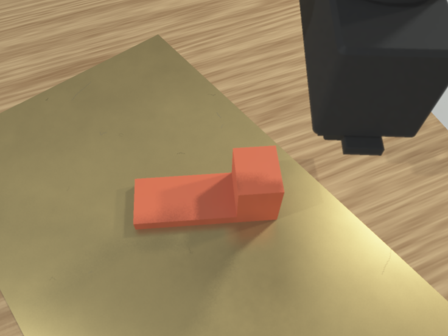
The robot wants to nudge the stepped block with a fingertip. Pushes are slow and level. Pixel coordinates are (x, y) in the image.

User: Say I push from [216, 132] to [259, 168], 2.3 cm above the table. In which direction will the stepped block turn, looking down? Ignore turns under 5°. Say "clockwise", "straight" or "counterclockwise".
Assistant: clockwise
